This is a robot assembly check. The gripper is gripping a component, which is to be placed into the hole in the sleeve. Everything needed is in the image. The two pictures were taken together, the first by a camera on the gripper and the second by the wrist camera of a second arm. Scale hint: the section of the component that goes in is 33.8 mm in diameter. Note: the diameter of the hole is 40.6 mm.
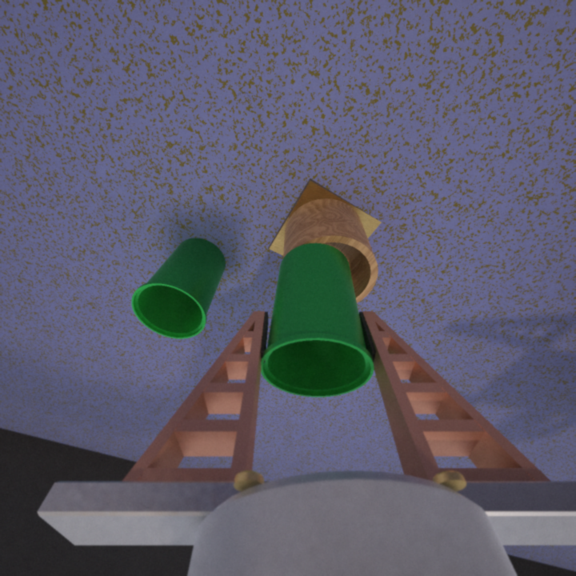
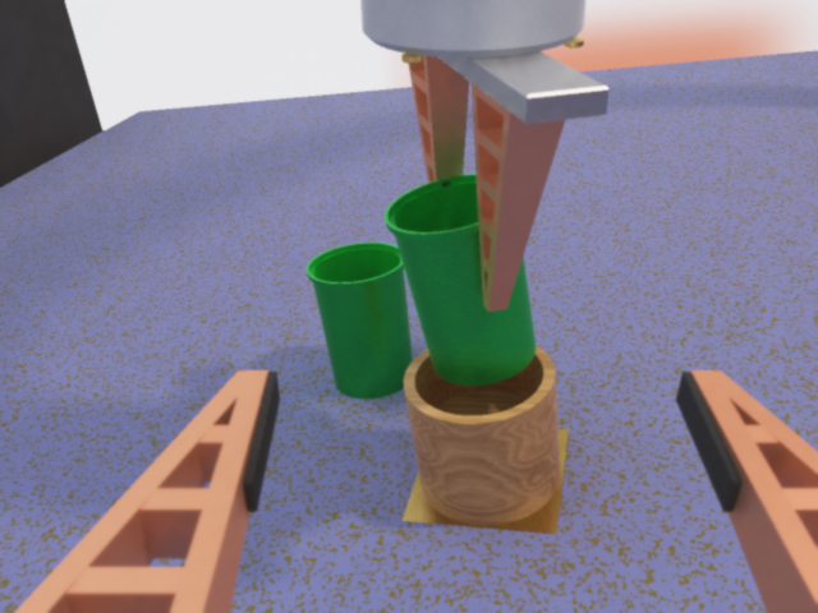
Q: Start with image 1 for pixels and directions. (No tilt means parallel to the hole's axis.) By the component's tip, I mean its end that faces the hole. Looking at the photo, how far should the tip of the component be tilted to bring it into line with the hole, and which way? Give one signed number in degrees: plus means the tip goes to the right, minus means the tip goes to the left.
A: -2.9°
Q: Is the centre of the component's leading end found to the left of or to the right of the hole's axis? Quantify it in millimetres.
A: Left, 7.1 mm
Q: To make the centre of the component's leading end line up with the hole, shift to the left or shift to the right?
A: Right
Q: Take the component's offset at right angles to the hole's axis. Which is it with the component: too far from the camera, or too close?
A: Too close to the camera, 6.1 mm.
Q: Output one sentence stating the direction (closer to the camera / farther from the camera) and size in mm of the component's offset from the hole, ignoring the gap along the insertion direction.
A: The component is 6.1 mm closer to the camera.
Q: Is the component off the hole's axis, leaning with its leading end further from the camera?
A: No
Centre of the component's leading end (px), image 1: (314,271)
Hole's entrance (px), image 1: (329,277)
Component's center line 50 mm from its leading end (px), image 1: (315,361)
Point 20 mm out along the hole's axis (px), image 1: (333,304)
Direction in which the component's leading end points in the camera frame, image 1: [0.05, -0.70, 0.71]
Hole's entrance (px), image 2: (478,374)
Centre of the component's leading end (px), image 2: (483,353)
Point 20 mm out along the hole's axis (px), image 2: (472,321)
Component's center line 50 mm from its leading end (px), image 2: (453,214)
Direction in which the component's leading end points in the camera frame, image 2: [0.22, 0.84, 0.49]
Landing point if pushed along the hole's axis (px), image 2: (484,357)
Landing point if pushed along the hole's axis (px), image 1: (314,269)
